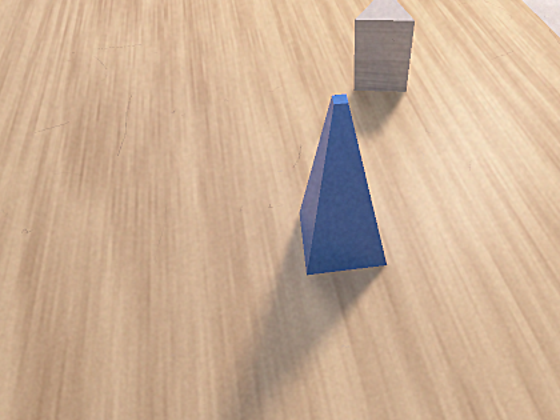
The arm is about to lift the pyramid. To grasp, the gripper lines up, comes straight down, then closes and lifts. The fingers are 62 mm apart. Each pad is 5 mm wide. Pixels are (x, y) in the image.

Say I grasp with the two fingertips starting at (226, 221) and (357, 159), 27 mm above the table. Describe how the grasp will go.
A finger catches its edge, and pushes it aside.
